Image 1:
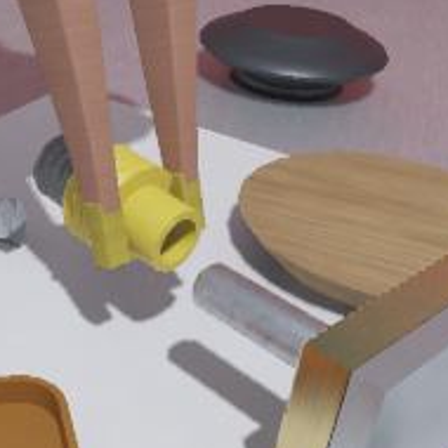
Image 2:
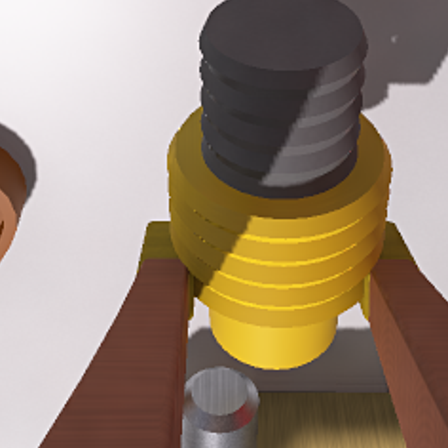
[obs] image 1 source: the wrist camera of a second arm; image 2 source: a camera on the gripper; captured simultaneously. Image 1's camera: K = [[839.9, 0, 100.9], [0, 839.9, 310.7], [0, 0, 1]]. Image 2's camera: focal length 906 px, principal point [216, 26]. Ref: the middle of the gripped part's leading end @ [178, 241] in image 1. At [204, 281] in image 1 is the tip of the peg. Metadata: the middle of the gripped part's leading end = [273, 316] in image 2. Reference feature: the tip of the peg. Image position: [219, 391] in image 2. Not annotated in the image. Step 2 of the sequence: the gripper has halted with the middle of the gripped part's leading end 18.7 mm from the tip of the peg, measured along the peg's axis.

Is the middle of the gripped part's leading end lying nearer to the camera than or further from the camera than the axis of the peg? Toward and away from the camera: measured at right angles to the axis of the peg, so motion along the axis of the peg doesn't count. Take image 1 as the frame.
Further
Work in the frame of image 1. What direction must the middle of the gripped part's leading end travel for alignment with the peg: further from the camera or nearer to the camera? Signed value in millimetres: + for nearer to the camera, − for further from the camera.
7
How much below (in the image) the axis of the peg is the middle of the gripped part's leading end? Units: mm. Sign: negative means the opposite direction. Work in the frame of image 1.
-6
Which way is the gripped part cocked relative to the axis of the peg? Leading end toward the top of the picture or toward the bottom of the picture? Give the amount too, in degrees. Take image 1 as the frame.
2° down
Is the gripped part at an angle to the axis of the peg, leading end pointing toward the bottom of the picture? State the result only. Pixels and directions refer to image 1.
Yes
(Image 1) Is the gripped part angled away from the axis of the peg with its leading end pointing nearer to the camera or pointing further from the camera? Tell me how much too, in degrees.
2° further
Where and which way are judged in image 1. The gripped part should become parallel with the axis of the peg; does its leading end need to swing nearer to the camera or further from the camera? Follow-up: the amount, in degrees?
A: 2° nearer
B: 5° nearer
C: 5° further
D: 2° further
A
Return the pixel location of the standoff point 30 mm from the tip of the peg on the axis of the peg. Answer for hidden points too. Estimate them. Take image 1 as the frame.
[130, 236]
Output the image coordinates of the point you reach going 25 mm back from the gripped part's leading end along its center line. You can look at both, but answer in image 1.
[120, 204]
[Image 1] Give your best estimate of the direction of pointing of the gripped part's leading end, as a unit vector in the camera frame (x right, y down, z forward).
[0.67, 0.51, -0.54]
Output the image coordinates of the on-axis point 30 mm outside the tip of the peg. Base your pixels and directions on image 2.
[220, 261]
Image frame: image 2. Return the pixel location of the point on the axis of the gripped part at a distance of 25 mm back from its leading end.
[277, 201]
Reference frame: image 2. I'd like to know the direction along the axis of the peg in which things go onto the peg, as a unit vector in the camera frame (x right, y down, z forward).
[0.00, 0.88, 0.48]
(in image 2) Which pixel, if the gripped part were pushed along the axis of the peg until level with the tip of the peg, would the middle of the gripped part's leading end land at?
[269, 394]
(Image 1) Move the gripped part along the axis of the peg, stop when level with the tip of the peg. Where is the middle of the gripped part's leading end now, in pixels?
[225, 269]
